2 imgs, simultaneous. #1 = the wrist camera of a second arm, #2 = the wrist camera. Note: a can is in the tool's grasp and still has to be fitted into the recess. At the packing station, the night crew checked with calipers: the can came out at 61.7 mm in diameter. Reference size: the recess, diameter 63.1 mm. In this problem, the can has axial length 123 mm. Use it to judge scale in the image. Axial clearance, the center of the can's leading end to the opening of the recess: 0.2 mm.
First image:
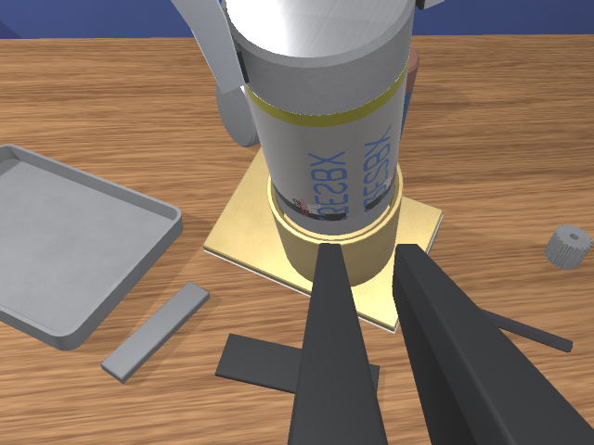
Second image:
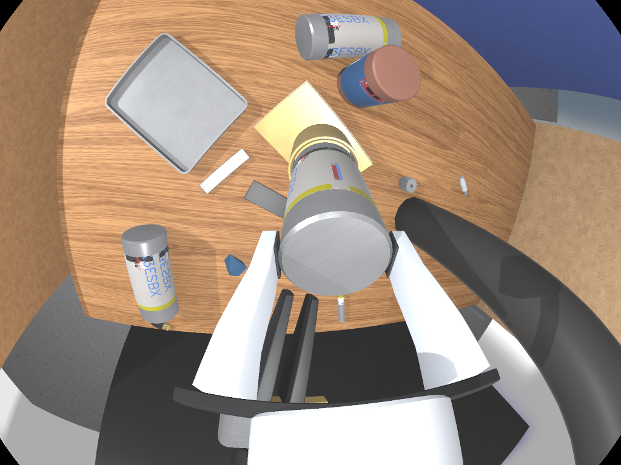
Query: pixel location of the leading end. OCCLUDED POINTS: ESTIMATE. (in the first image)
x=334, y=183

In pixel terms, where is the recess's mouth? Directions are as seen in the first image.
x=334, y=182

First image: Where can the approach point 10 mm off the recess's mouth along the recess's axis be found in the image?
x=333, y=172

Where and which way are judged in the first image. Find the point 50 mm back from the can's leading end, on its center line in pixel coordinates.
x=329, y=125

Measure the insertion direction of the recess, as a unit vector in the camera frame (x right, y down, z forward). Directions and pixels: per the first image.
[0.11, 0.44, 0.89]

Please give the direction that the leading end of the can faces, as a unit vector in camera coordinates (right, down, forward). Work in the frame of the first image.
[0.11, 0.43, 0.89]

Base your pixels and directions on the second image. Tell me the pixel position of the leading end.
x=324, y=172

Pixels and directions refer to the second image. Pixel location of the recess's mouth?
x=324, y=171

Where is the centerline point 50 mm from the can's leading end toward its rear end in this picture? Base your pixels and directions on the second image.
x=328, y=196

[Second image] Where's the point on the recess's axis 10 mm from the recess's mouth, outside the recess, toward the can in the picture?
x=325, y=175

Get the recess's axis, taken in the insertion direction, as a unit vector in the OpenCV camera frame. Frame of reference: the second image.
[0.00, -0.61, 0.79]

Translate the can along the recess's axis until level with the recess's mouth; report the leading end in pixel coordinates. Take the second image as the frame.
x=324, y=172

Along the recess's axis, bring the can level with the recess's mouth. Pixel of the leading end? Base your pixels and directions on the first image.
x=334, y=183

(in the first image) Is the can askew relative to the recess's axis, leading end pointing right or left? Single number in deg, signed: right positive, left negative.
0
